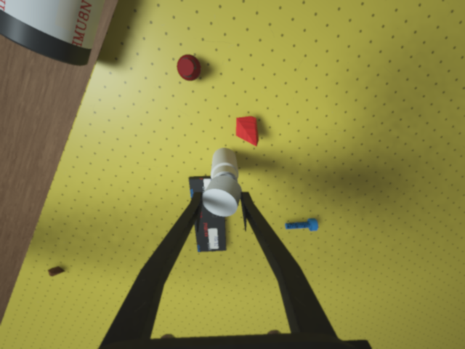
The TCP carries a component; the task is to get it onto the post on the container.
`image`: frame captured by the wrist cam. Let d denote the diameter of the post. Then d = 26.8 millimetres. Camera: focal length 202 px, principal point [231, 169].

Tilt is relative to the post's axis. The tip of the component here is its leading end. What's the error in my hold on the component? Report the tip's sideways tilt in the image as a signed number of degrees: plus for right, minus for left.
18°
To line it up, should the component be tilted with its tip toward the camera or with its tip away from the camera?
Tilt it 11° with its tip away from the camera.
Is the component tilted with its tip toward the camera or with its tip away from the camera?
It's tilted 11° with its tip toward the camera.
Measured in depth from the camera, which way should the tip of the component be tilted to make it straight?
Away from the camera
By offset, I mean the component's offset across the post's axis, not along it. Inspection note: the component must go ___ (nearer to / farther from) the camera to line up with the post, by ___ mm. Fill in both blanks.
Farther from, 3.8 mm
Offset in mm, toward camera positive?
3.8 mm
